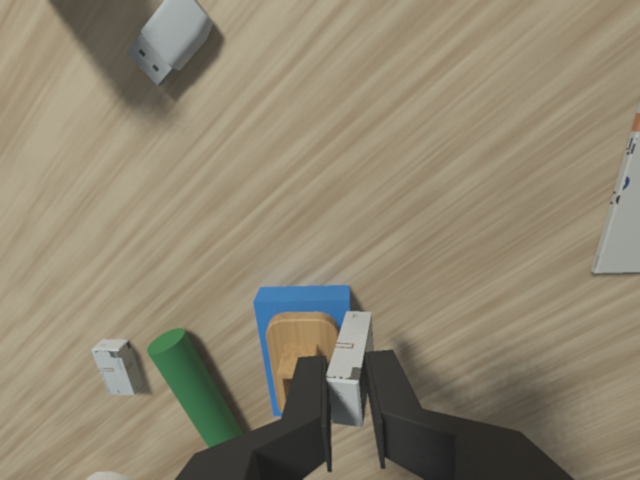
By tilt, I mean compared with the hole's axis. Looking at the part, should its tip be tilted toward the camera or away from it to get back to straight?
toward
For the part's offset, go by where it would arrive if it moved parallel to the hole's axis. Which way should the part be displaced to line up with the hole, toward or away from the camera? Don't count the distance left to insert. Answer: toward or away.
away
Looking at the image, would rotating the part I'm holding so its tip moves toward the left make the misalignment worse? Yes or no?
No
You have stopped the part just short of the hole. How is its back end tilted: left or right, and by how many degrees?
Left, 10°
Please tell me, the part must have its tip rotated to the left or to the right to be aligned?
To the left.
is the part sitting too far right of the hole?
yes
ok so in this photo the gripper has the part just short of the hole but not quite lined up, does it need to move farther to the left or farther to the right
farther to the left
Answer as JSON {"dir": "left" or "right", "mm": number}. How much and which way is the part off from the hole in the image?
{"dir": "right", "mm": 21.6}
